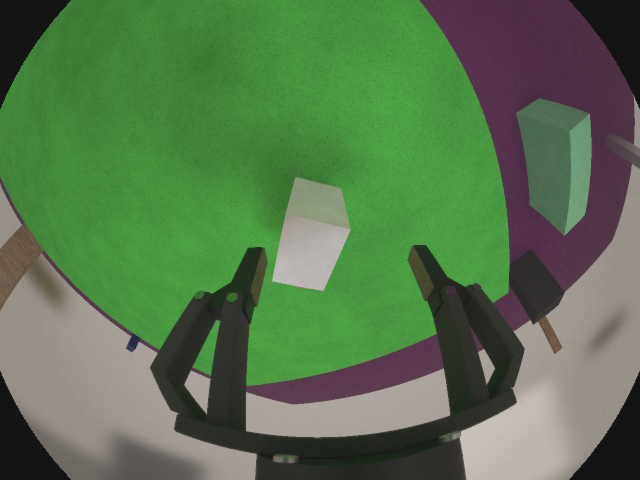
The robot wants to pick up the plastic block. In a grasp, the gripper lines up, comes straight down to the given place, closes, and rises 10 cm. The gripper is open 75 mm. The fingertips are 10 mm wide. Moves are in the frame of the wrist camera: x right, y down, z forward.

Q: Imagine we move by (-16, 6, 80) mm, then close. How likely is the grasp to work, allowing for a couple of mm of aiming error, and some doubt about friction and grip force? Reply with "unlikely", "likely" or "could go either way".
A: unlikely

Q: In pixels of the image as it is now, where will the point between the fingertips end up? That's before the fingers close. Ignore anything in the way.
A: (313, 255)

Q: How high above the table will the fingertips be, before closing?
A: 22 mm

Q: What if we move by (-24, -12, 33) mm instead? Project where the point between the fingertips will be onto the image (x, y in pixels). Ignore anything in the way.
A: (299, 232)

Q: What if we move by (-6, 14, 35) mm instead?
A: (326, 271)
